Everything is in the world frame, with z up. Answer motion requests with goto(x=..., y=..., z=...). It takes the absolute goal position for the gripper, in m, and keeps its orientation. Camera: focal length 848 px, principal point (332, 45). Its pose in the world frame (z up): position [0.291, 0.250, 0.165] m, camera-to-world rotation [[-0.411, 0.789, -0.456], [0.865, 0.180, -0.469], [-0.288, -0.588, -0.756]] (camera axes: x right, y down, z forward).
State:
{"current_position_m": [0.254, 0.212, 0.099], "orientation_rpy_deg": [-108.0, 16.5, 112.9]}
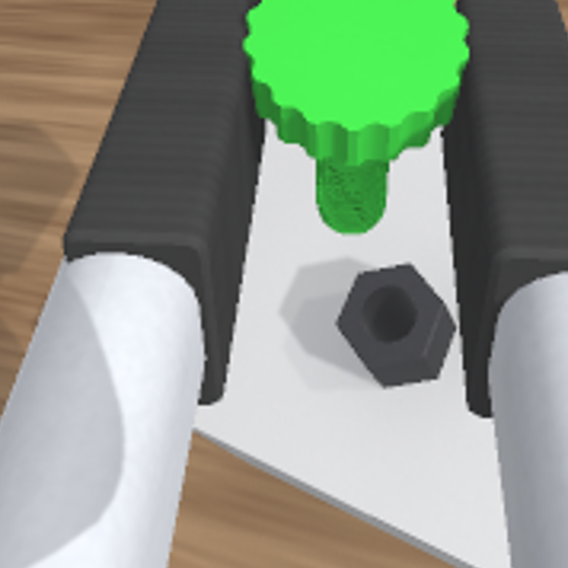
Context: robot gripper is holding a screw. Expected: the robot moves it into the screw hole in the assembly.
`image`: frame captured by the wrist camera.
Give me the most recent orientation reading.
[-108.0, 16.5, 112.9]

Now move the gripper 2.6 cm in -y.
goto(x=0.254, y=0.186, z=0.099)

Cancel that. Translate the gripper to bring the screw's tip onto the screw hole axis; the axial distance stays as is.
goto(x=0.256, y=0.209, z=0.099)
